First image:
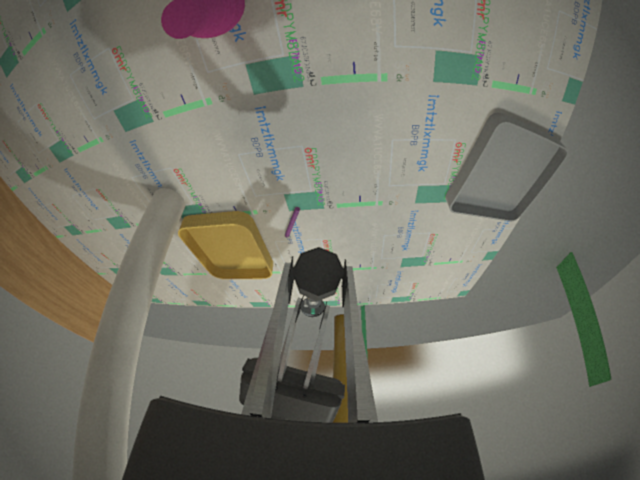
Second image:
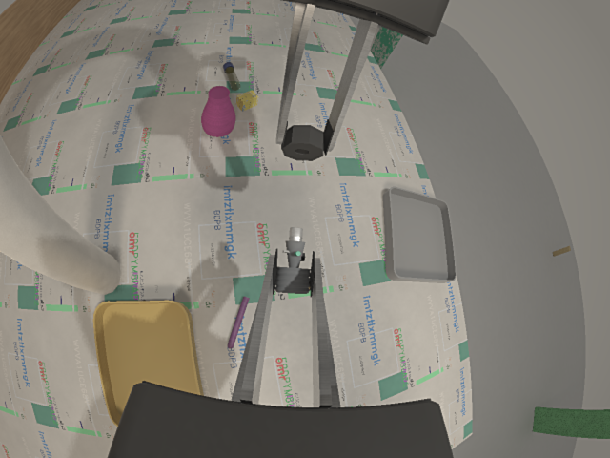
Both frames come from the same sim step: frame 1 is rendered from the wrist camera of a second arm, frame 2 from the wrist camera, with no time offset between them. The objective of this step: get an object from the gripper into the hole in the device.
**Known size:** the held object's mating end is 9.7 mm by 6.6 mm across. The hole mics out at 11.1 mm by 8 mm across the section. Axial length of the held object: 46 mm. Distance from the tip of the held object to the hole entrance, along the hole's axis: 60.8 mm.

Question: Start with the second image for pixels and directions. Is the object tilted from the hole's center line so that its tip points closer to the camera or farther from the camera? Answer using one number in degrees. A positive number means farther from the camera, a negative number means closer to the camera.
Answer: 0
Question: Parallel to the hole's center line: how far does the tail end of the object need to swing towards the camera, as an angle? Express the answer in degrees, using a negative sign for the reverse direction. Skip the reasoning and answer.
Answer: 0
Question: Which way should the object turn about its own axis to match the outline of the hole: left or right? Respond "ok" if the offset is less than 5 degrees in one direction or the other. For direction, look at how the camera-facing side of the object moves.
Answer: ok
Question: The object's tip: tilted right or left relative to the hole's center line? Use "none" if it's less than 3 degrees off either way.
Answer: none
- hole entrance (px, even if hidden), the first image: (316, 279)
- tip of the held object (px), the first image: (313, 299)
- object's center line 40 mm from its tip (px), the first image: (312, 307)
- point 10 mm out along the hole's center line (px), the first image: (315, 283)
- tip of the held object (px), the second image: (296, 228)
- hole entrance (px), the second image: (302, 151)
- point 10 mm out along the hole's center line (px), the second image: (301, 163)
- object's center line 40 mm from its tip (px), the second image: (292, 284)
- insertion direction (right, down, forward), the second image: [0.06, -0.98, 0.17]
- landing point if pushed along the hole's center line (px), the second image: (301, 151)
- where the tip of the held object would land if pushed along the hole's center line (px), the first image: (316, 279)
